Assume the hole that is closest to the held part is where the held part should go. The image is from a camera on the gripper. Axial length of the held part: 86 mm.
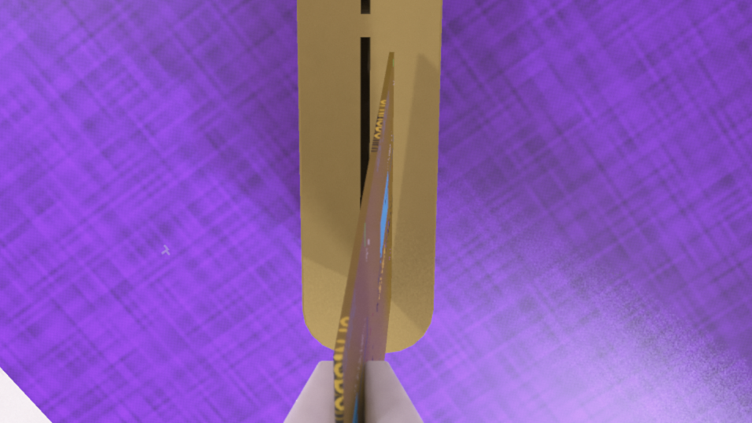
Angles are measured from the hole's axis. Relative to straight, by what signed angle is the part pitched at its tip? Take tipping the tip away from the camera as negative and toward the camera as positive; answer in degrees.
+11.9°
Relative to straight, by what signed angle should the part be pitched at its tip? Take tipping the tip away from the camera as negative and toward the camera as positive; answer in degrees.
-11.9°
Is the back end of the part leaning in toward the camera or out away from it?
away
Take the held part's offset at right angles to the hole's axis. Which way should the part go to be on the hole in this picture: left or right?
left
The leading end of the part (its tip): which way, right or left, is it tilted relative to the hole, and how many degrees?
Right, 6.9°
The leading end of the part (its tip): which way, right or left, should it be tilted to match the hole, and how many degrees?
Left, 6.9°
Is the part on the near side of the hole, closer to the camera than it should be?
No
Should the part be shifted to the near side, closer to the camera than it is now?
Yes
